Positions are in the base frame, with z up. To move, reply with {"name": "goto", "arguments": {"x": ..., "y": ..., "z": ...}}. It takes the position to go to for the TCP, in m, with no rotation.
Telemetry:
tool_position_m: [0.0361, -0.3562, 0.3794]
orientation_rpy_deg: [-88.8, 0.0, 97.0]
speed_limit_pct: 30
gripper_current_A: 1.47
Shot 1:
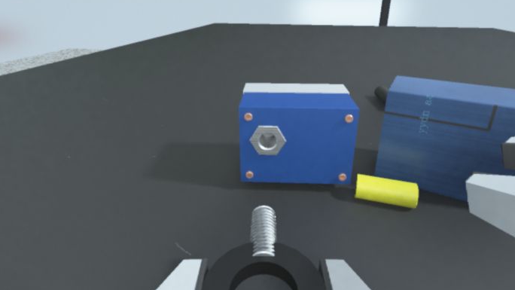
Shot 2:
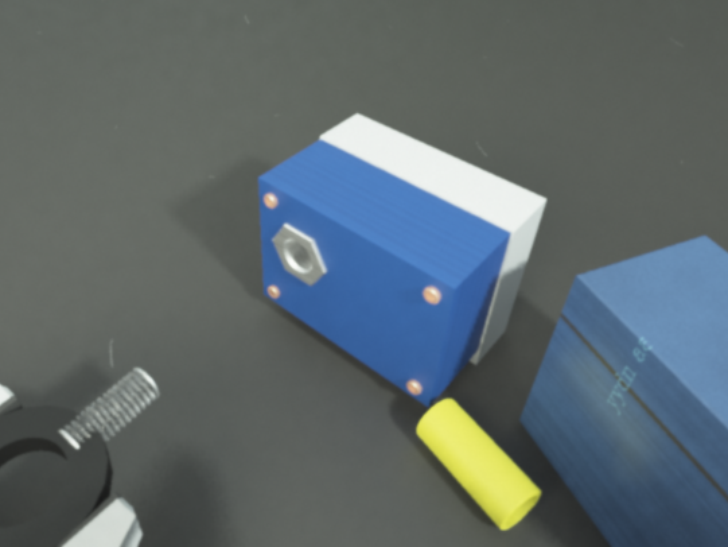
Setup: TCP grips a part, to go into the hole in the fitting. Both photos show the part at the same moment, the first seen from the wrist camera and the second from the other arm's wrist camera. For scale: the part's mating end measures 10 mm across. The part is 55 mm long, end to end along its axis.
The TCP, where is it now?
[0.0361, -0.3562, 0.3794]
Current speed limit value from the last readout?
30%
